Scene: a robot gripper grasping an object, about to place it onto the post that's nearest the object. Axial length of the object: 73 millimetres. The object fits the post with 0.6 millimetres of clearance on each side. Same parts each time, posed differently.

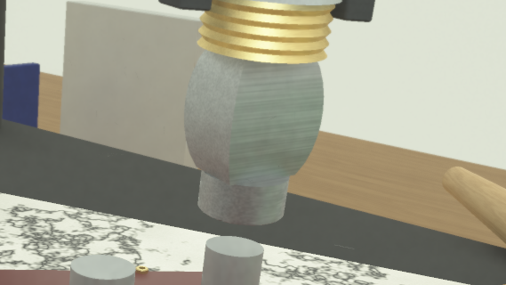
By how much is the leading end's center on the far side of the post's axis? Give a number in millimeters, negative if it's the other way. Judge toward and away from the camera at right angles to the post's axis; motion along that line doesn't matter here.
-4.7

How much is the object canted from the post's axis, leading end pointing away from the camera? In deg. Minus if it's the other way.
5

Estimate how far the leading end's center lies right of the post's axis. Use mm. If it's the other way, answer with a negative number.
0.2
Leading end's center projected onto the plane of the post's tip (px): (235, 252)

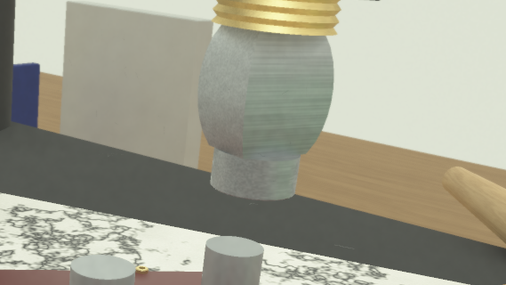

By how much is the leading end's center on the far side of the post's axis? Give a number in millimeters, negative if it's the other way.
0.5

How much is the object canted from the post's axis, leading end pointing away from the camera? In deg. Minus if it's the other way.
0

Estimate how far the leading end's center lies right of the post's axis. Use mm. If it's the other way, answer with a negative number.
2.6
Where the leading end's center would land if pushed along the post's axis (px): (244, 246)

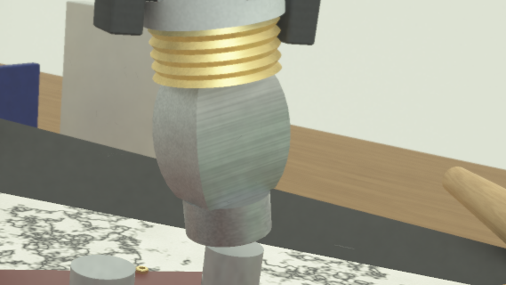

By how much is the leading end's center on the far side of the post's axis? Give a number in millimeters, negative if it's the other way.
-6.1

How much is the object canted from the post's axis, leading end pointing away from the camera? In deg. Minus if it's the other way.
5

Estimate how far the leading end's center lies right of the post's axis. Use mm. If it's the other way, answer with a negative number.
-2.3
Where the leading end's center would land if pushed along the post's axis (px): (225, 252)

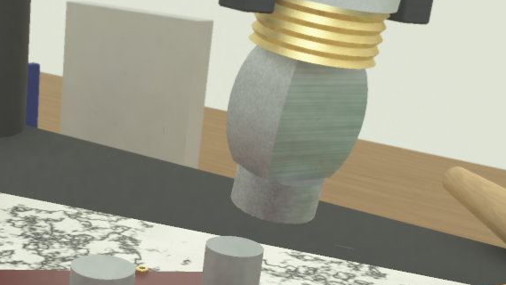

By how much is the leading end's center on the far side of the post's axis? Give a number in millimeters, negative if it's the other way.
-1.3

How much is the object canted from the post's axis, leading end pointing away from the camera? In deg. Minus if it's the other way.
5

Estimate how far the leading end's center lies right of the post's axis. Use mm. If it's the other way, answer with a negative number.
8.5
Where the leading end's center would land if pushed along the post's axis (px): (265, 251)
